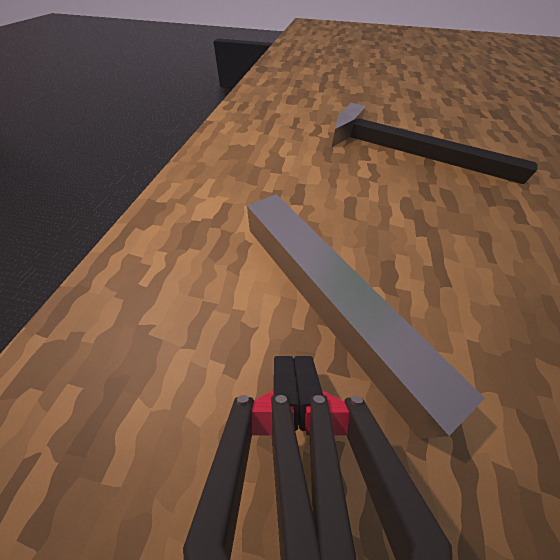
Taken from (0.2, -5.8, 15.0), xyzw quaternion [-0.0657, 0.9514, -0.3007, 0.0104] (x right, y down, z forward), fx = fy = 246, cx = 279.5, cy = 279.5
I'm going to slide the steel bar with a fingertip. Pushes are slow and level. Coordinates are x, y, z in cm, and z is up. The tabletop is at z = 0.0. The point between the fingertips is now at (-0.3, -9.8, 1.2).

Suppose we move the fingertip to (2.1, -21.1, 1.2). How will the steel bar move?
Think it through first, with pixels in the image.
The push goes from (293, 366) to (278, 222).
In the image, it goes mostly up.
The center of mass is at (332, 289).
The push's line passes left of the center of mass.
Pushing up, left of the center of mass, turns it clockwise.
Answer: It slides, and turns clockwise by about 15° (seen from above).

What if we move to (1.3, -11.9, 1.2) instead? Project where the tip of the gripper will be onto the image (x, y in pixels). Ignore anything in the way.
(270, 326)

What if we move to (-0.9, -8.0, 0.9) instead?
(302, 404)
